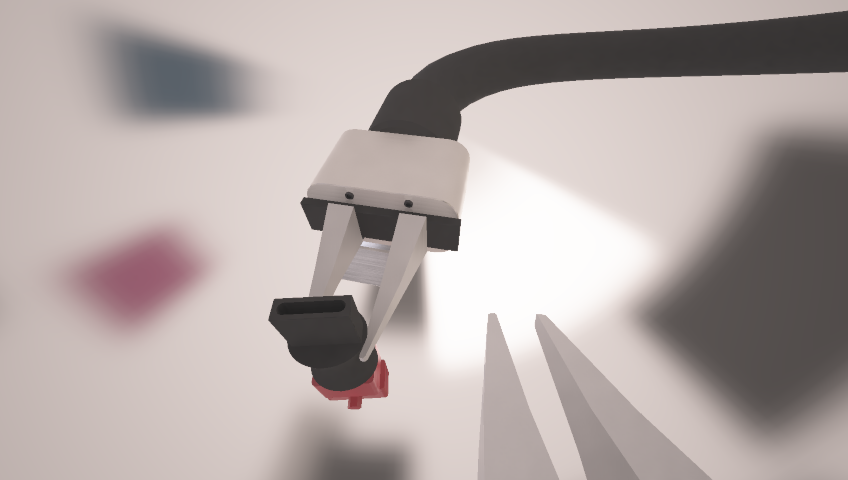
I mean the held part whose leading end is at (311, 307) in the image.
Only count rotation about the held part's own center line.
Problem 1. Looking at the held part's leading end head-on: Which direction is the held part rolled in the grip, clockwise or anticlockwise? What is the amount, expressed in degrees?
14 deg anticlockwise

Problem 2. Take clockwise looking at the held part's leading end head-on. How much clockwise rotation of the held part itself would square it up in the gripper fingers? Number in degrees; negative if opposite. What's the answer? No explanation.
14

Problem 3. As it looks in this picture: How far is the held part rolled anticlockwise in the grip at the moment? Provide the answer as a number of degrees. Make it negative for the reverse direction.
14

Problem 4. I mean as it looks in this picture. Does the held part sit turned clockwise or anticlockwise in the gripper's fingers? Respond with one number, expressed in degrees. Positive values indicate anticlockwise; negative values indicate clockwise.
14
